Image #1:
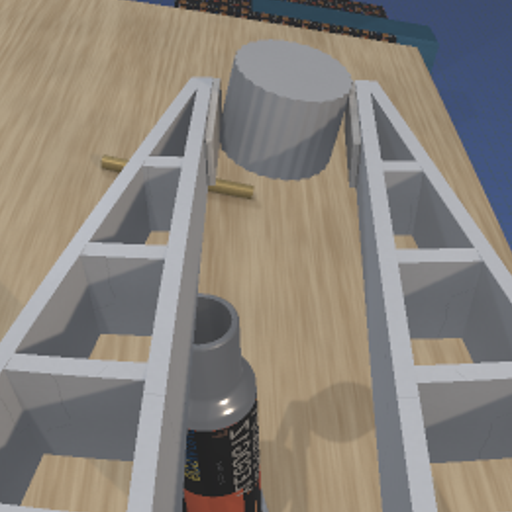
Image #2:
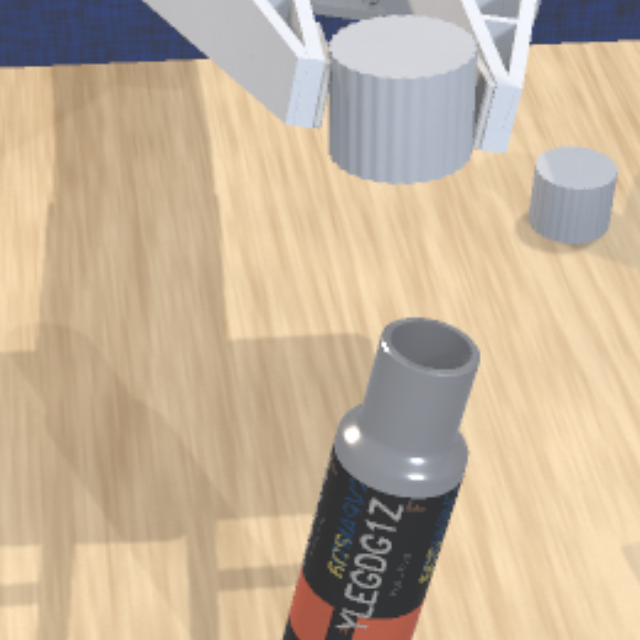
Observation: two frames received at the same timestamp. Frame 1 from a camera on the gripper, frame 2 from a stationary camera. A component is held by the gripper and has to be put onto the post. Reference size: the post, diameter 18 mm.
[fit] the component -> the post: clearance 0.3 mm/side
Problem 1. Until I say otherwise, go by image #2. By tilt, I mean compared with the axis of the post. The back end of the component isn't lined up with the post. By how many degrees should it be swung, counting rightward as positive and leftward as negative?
+12°

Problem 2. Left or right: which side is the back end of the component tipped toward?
Left

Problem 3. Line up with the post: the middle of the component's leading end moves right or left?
Right

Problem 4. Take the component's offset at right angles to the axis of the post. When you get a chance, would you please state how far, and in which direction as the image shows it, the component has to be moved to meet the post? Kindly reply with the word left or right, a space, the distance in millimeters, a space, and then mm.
right 13.6 mm

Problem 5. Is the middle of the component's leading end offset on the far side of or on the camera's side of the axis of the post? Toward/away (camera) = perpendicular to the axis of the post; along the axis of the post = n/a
Camera's side
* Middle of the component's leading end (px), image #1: (274, 145)
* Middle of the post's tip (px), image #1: (198, 320)
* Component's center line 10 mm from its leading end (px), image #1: (285, 103)
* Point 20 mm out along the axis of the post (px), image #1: (192, 252)
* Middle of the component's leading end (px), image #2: (400, 149)
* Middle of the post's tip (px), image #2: (431, 345)
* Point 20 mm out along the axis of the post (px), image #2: (459, 248)
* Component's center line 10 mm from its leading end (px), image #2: (401, 91)
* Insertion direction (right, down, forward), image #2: [-0.18, 0.77, 0.61]
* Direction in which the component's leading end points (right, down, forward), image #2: [0.03, 0.79, 0.61]
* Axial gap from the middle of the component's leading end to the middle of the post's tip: 41.2 mm
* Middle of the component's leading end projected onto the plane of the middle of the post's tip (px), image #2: (345, 362)
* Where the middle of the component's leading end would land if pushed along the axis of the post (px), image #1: (273, 296)

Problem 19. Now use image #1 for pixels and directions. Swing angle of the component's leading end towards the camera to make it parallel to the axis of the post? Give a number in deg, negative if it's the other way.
+2

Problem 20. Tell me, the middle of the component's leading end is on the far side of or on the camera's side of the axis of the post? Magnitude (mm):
7.0 mm to the far side

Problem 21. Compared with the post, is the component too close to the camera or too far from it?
Too far
